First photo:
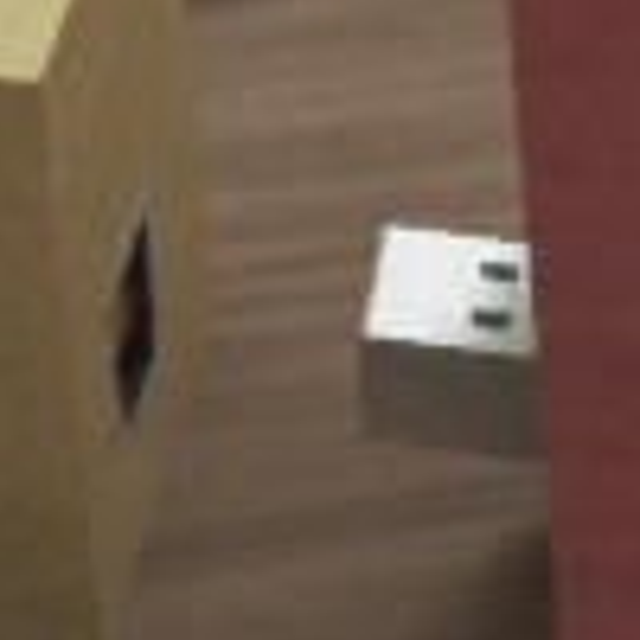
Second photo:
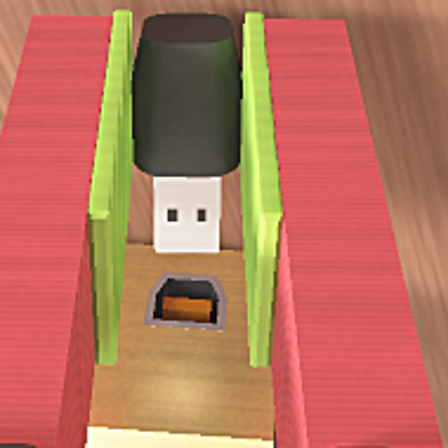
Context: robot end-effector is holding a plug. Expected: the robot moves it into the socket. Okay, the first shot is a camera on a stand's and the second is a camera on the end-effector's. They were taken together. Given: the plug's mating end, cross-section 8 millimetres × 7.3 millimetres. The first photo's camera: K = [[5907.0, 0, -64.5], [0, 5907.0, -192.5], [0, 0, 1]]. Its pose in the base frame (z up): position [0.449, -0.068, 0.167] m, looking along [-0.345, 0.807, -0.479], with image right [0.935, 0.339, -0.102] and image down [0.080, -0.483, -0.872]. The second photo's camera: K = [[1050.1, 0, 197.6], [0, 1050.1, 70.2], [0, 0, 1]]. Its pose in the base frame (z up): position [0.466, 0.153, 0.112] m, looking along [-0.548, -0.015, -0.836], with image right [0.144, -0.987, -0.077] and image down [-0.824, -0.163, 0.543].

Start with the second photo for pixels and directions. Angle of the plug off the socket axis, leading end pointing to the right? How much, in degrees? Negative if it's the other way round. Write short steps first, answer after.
Leading end at (187,237)
20 mm back along its center line: (187,97)
If it were straight, that would be at (189,109)
The difference has a component of 2.8 px to the left
At about 8.45 px/mm, that's 2.8 / 8.45 = 0.3 mm
Its tail end leans asin(0.3 / 20) = 1° that way, so its leading end points to the right
Final answer: +1
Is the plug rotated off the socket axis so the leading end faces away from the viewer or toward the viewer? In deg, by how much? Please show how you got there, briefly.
If it were straight, the plug would be seen about 48° from end-on
It's seen about 56° from end-on
Its tail end leans 56 - 48 = 8° away from the viewer, so its leading end points toward the viewer
Final answer: 8° toward
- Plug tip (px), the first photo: (367,339)
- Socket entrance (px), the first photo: (133,330)
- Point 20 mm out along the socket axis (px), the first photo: (556,347)
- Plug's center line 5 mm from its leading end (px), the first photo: (474,354)
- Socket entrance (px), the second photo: (187,300)
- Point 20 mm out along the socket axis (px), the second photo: (189,183)
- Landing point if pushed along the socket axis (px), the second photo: (186,300)
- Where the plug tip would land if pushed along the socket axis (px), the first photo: (134,330)
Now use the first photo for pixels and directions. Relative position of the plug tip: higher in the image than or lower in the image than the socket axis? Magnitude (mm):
0.0 mm
